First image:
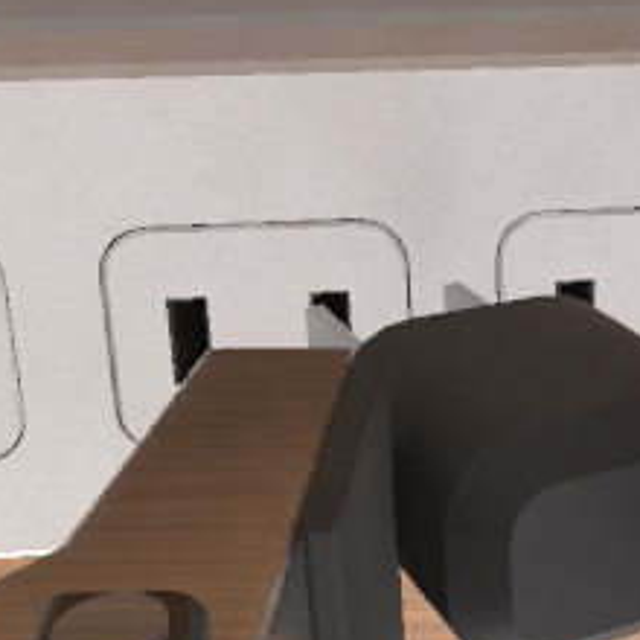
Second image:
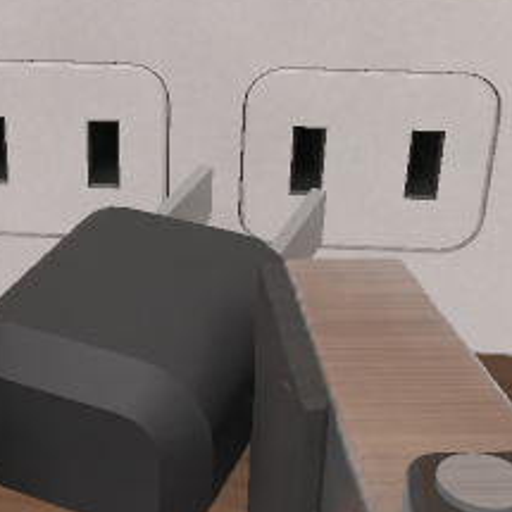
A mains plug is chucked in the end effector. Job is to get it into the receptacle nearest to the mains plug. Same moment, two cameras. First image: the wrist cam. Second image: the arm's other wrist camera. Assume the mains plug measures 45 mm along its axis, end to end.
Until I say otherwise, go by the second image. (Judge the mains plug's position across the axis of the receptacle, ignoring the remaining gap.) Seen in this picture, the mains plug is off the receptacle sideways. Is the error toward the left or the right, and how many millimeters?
Toward the left, 11.6 mm

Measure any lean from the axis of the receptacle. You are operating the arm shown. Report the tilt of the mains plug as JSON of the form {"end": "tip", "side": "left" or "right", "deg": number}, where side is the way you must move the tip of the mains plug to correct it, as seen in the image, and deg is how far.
{"end": "tip", "side": "left", "deg": 21}

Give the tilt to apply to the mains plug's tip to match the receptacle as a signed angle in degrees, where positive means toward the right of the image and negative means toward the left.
-21°

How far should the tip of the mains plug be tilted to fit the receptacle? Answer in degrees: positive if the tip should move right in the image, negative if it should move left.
-21°
